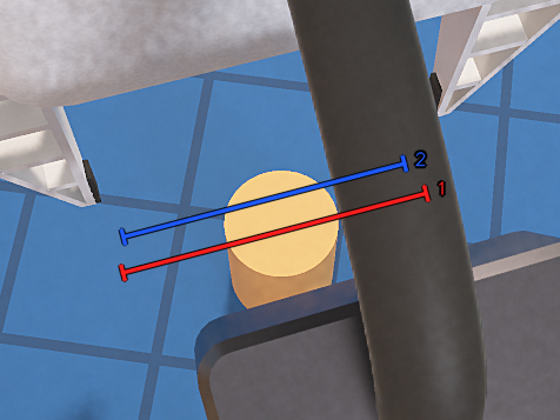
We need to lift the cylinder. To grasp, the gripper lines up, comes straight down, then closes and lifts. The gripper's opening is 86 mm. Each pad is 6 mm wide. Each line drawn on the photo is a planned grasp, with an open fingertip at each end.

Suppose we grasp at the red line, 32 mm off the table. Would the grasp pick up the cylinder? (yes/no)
yes
